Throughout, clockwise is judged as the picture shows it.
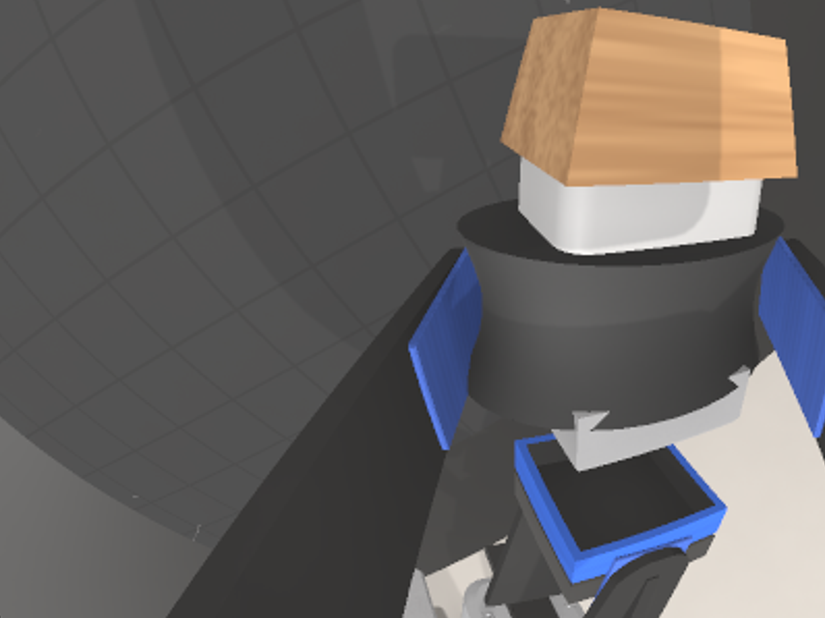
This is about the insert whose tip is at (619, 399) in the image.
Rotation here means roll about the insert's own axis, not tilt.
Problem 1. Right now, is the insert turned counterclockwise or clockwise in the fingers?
counterclockwise

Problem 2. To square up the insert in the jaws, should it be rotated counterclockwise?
no
